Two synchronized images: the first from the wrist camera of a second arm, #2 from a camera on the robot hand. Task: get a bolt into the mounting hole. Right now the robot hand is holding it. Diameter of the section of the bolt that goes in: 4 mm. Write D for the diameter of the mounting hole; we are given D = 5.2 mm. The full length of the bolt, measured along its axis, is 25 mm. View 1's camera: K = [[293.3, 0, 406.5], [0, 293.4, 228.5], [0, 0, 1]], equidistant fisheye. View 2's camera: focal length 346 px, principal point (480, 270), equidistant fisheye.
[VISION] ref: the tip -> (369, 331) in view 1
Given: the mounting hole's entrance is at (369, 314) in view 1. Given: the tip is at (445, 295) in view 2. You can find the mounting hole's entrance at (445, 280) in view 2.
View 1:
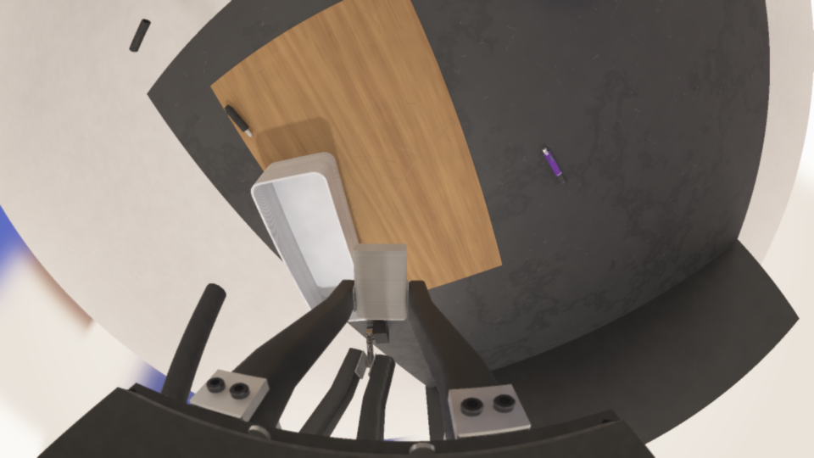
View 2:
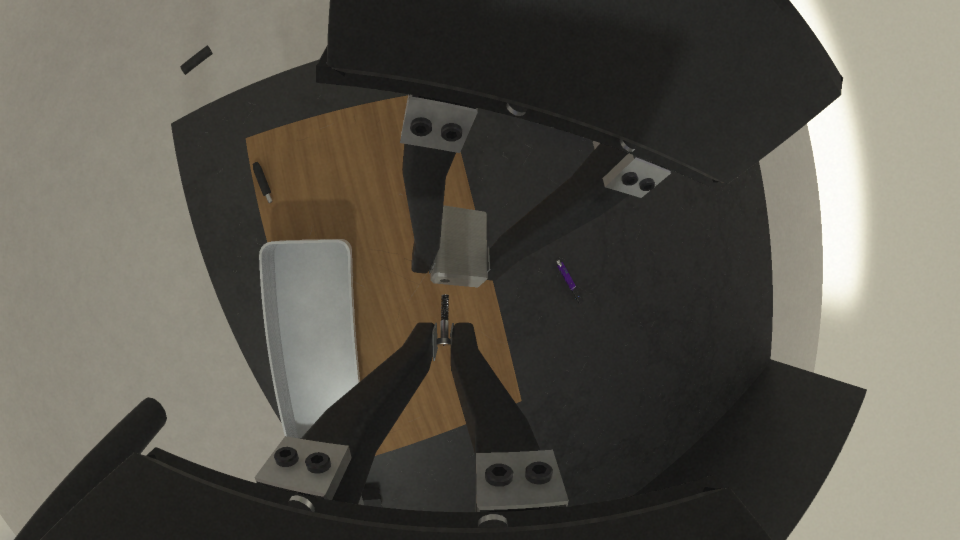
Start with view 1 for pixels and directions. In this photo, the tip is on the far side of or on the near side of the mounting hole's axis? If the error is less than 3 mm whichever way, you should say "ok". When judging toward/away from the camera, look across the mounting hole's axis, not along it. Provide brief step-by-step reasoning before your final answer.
View 1: tip at (369, 331), mounting hole at (369, 314)
View 2: tip at (445, 295), mounting hole at (445, 280)
Let g be the gap along the axis, d the offset away from view 1's camera, and s the offset to the right in view 1
s ≈ -1.1 mm
In view 1 it looks 9.7 mm out along the axis: 0.88 g - 0.47 d = 9.7
In view 2 it looks 7.2 mm out along the axis: 0.95 g + 0.3 d + 0.11 s = 7.2
Solving: g = 8.9 mm, d = -3.9 mm
So: Near side
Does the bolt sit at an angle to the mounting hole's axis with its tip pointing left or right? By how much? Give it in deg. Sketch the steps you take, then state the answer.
Tip at (369, 331)
20 mm back along its center line: (370, 358)
If it were straight, that would be at (370, 358)
The difference has a component of 0.1 px left
At about 1.65 px/mm, that's 0.1 / 1.65 = 0.1 mm
Its rear end leans asin(0.1 / 20) = 0° that way
So: 0 degrees
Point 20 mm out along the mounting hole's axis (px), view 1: (371, 343)
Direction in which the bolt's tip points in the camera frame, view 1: [0.00, -0.98, -0.20]
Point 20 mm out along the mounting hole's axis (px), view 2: (444, 318)
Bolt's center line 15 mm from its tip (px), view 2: (444, 324)
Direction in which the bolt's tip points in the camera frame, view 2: [-0.01, -0.93, 0.36]
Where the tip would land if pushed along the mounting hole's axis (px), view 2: (445, 278)
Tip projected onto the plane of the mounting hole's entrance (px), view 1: (368, 317)
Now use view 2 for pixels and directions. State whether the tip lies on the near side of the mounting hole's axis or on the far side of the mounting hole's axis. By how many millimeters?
3.9 mm to the near side
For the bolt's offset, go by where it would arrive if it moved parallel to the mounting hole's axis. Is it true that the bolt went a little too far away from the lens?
No
